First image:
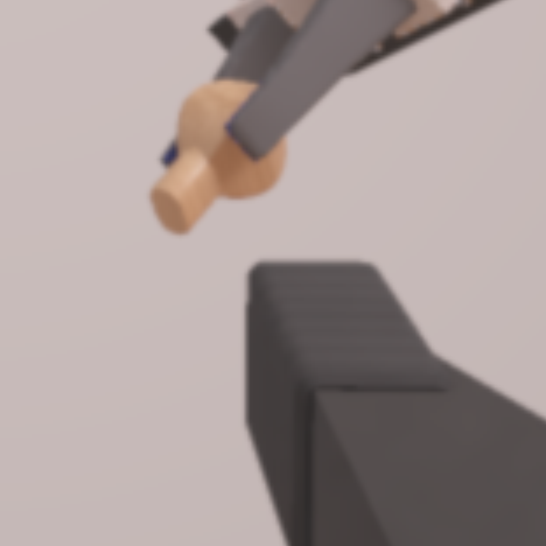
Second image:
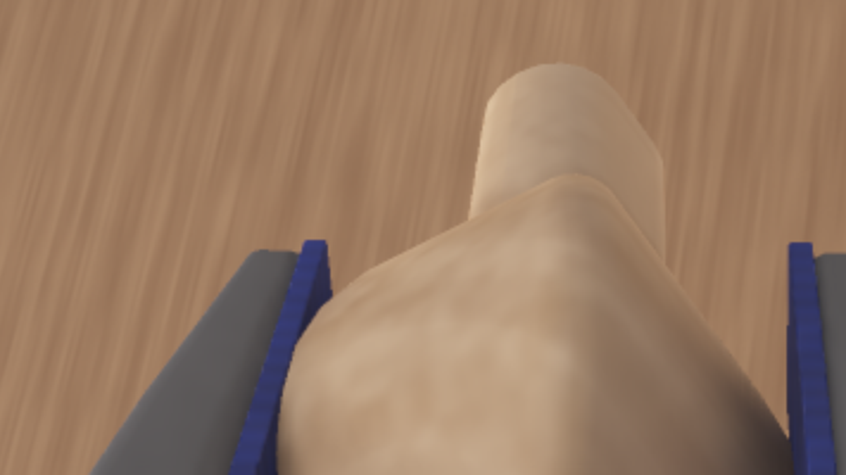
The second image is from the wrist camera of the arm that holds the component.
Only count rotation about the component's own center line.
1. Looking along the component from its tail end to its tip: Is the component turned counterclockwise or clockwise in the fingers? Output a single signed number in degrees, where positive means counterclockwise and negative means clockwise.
30
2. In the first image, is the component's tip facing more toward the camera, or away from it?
Toward
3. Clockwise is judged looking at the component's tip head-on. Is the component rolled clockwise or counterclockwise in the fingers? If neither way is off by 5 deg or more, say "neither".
Clockwise
